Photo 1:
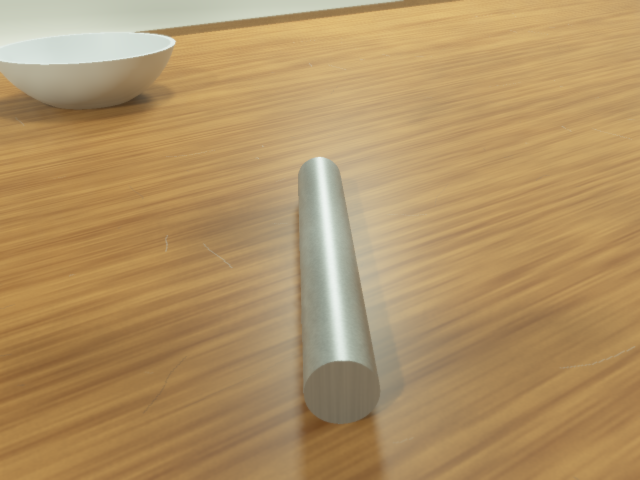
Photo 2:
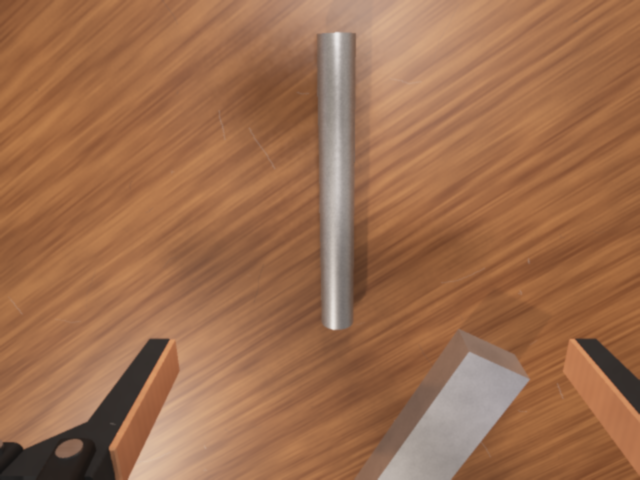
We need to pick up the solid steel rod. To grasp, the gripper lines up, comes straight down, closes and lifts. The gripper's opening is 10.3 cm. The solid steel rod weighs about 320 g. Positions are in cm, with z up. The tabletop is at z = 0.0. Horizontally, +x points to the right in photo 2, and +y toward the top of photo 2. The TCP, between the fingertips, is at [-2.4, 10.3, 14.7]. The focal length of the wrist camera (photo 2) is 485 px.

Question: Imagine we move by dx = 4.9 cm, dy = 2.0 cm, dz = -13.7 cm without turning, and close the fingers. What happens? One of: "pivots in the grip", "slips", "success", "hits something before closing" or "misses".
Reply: hits something before closing

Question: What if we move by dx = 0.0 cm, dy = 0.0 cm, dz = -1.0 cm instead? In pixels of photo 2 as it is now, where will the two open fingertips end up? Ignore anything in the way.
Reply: [188, 333] and [548, 333]

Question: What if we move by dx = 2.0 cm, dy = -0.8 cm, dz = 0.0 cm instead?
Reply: [255, 381] and [636, 381]
